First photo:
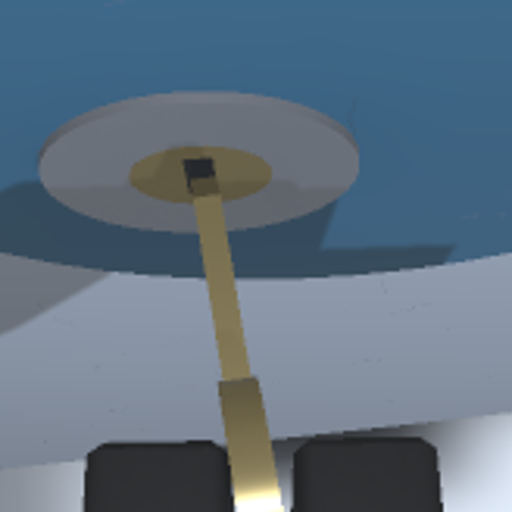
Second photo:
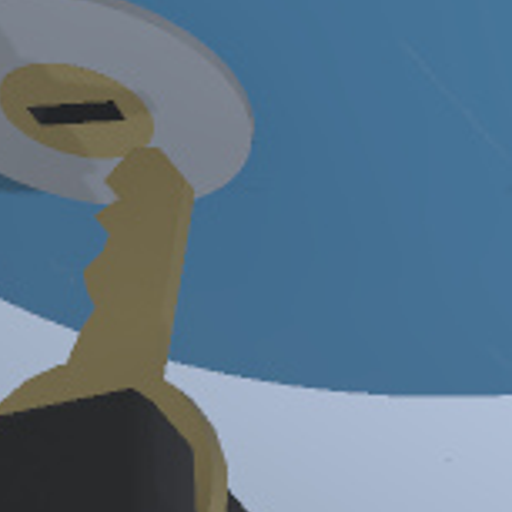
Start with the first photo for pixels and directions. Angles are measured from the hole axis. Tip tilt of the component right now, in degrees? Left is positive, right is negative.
+7°

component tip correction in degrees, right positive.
7

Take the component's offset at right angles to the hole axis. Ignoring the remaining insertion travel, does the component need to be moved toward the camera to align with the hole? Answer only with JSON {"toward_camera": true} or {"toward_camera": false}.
{"toward_camera": false}

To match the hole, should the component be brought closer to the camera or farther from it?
Farther
